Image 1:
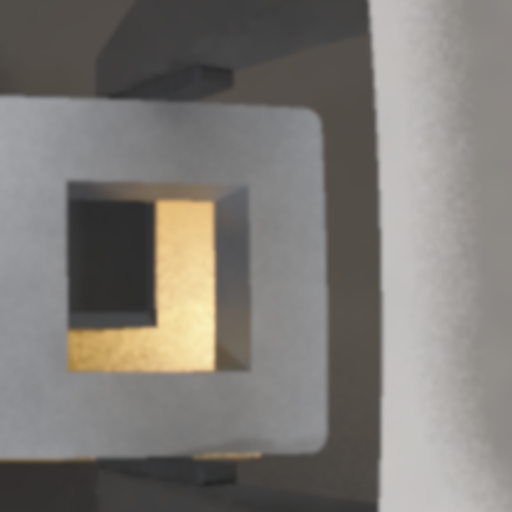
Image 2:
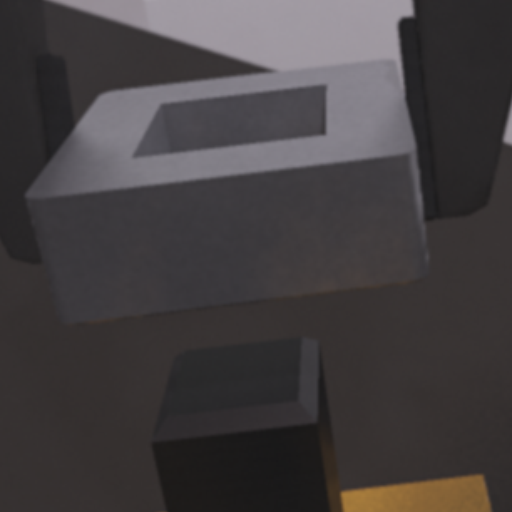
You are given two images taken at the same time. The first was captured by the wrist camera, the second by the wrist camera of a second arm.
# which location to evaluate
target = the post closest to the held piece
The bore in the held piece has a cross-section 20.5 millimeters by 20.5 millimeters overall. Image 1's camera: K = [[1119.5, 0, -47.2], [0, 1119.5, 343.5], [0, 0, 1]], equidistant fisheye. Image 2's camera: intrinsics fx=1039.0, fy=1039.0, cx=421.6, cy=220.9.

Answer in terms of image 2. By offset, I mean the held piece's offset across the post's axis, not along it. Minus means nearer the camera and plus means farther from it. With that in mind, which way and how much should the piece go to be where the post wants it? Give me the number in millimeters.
-0.9 mm
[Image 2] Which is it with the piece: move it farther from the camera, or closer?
Move it closer to the camera, 0.9 mm.
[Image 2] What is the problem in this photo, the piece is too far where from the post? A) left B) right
B
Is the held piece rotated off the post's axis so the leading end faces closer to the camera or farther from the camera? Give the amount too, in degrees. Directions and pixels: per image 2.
0°
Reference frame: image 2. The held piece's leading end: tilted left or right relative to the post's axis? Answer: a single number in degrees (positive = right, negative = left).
1
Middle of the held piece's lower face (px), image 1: (132, 285)
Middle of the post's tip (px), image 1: (91, 255)
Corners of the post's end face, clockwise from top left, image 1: (34, 198), (146, 200), (147, 313), (35, 312)
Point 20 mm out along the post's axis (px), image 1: (121, 242)
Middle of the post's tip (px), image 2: (238, 374)
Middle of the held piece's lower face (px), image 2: (256, 230)
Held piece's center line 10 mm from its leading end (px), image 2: (243, 152)
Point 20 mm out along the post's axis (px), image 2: (211, 228)
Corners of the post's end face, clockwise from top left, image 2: (184, 350), (301, 336), (298, 400), (167, 416)
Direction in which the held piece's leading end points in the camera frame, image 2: [0.10, 0.92, 0.39]
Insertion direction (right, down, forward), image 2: [0.09, 0.92, 0.39]
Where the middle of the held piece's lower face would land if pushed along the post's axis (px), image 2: (278, 363)
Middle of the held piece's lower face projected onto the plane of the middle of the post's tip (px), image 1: (103, 292)
